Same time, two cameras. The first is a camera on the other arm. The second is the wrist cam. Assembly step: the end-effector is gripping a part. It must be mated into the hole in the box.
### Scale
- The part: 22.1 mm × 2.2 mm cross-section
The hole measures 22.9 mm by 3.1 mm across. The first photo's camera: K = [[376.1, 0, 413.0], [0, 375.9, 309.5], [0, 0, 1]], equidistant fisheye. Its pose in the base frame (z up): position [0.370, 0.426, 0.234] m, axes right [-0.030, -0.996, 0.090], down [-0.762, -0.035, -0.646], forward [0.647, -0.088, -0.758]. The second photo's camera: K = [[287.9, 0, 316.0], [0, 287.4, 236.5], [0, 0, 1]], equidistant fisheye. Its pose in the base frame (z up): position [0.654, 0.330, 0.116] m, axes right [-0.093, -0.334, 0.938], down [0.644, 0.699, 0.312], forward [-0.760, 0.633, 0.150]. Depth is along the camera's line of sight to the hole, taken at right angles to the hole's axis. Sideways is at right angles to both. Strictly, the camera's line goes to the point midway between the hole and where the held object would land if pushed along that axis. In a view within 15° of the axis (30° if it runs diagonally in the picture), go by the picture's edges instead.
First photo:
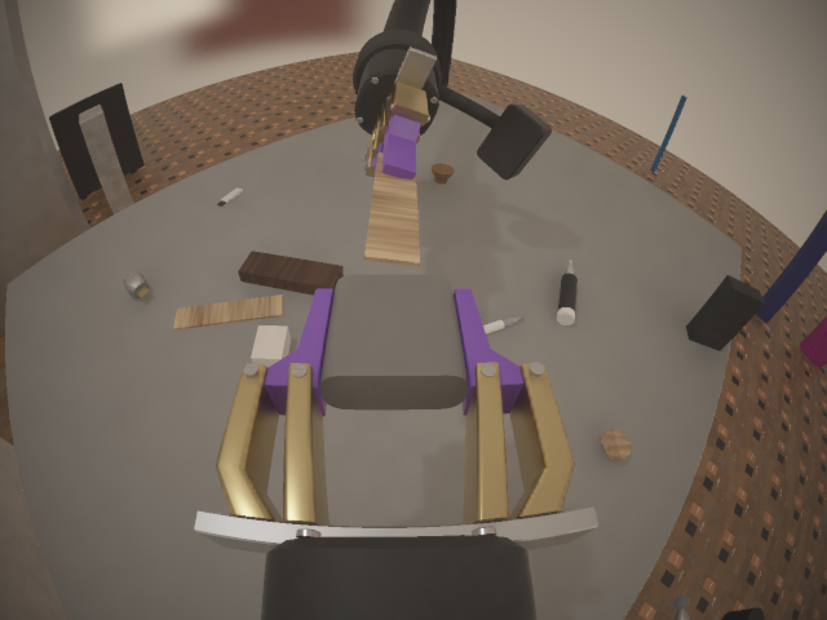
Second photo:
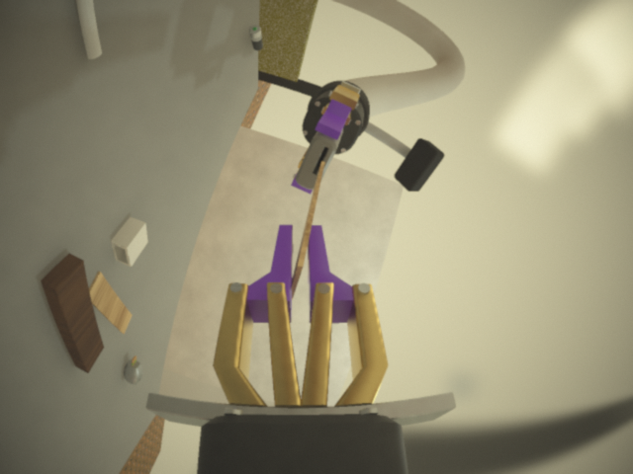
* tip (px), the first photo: [392, 261]
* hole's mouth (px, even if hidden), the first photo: [405, 285]
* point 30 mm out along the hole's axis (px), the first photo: [404, 241]
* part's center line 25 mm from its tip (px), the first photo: [393, 225]
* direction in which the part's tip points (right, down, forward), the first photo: [0.02, 0.75, -0.67]
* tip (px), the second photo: [319, 175]
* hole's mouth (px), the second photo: [320, 161]
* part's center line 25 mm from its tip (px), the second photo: [315, 193]
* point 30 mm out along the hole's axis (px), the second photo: [311, 180]
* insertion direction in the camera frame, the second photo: [0.18, -0.61, 0.77]
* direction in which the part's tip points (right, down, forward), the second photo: [0.11, -0.63, 0.77]
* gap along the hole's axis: 10.2 mm
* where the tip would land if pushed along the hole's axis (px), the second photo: [321, 169]
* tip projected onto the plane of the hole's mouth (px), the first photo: [392, 277]
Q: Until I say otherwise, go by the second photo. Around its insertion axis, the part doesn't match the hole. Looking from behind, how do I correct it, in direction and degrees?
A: Clockwise by 8°
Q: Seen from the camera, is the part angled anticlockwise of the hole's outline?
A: Yes
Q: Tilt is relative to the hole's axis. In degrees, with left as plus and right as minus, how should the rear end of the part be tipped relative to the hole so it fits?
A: +4°
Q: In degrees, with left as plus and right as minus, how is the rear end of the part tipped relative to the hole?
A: -4°
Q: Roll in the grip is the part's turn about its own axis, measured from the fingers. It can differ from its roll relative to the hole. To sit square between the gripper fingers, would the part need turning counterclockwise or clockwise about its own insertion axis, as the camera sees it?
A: Counterclockwise
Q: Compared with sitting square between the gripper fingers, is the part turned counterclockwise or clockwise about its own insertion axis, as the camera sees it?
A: Clockwise
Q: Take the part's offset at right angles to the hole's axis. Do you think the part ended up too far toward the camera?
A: No
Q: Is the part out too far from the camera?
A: Yes
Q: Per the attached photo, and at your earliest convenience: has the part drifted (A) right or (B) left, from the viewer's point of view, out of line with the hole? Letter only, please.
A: A
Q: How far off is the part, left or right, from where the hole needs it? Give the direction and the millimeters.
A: 3.3 mm right
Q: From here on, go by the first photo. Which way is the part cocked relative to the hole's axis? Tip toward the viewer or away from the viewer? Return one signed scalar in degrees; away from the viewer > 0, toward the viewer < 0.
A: 4
